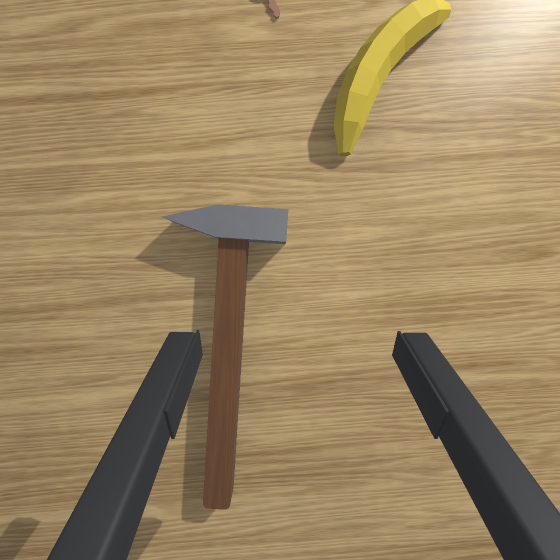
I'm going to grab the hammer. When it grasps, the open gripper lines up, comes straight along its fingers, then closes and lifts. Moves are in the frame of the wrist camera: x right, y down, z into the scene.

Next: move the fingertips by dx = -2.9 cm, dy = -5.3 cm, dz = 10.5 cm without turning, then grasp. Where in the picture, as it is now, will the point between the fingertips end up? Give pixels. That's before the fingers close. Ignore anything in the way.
(252, 244)

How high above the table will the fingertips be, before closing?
1.4 cm

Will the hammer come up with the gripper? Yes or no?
Yes

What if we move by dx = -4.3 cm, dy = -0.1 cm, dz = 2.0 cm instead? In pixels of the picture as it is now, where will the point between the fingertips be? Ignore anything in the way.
(205, 332)

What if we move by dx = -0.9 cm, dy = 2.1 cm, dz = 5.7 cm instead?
(277, 356)

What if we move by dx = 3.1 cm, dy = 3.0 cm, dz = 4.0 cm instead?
(349, 381)
